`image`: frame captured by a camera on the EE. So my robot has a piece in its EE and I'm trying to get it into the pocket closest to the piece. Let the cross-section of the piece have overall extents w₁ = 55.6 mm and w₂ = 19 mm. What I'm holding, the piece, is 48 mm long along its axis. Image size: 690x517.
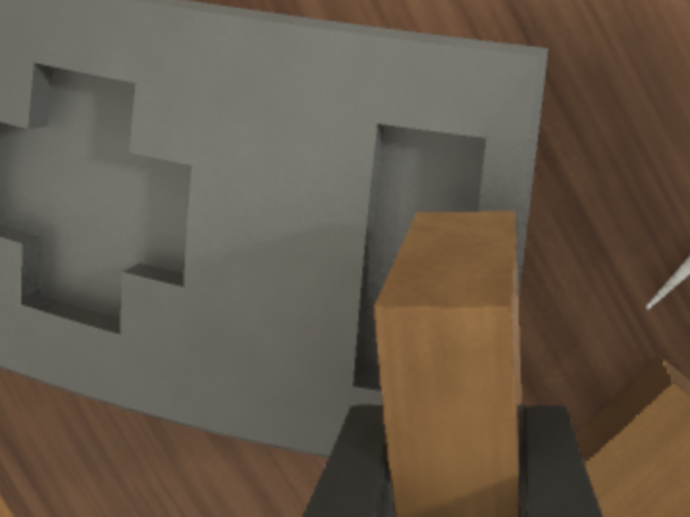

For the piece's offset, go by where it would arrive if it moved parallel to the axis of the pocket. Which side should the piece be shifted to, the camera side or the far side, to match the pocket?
The camera side, 8.4 mm.
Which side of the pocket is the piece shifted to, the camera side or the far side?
The far side, 8.4 mm.
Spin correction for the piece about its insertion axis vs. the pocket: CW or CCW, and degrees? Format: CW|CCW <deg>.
CW 8
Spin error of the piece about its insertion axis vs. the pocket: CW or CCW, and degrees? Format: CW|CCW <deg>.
CCW 8
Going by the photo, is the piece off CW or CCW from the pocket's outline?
It's off 8° CCW.
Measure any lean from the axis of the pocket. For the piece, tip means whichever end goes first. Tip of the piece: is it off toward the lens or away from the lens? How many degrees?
Toward the lens, 5°
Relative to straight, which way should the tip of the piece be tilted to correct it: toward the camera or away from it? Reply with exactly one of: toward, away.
away
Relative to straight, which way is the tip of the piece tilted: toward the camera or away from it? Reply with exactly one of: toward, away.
toward
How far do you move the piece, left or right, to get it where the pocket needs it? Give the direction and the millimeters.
15.1 mm left
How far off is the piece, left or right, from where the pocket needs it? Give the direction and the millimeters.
15.1 mm right
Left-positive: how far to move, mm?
15.1 mm
